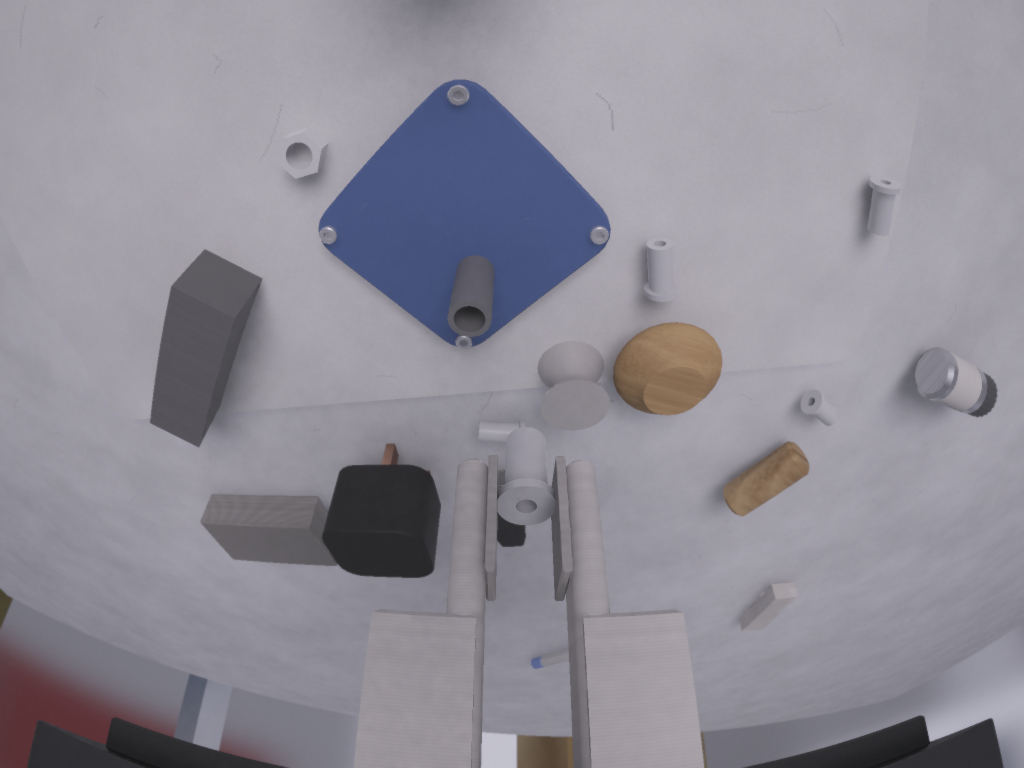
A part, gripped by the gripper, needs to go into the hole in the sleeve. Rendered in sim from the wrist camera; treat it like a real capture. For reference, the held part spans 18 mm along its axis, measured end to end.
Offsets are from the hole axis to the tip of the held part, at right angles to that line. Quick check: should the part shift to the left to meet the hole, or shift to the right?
It should shift to the left.

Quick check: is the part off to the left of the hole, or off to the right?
It's off to the right.

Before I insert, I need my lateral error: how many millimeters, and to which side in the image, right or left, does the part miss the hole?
14.8 mm, right

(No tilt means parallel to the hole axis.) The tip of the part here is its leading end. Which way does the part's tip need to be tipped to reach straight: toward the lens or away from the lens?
Toward the lens, by 6°.
